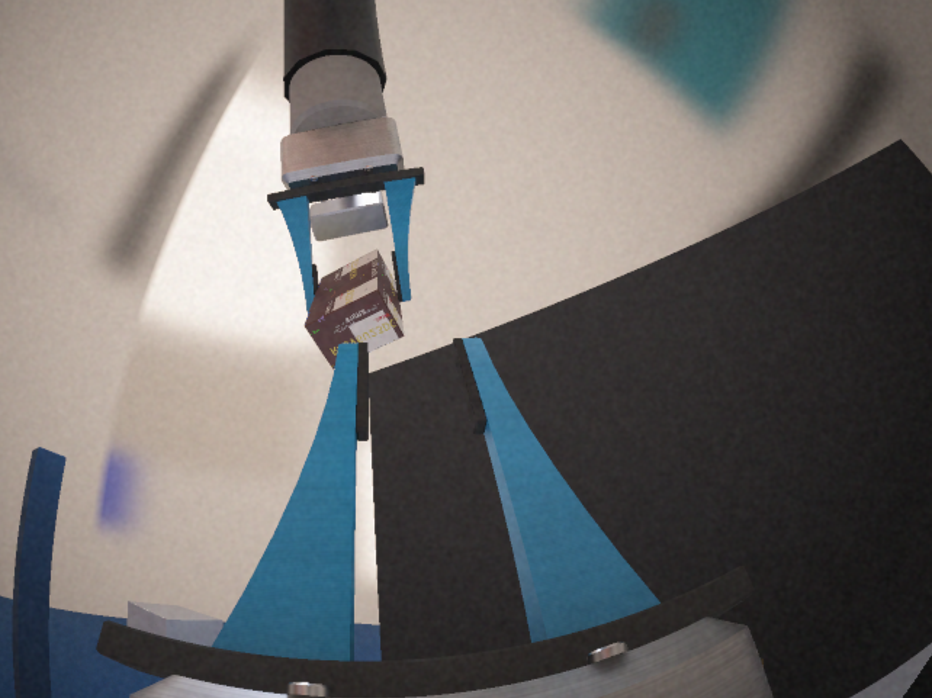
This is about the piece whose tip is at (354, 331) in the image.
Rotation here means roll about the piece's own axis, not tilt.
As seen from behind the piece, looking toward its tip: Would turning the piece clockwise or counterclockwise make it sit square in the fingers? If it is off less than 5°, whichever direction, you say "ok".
Counterclockwise
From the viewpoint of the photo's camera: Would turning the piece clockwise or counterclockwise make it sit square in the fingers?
Clockwise
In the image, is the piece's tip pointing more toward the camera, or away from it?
Toward
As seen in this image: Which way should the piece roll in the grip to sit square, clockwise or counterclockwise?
Clockwise
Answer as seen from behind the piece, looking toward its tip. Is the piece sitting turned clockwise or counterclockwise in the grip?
Clockwise
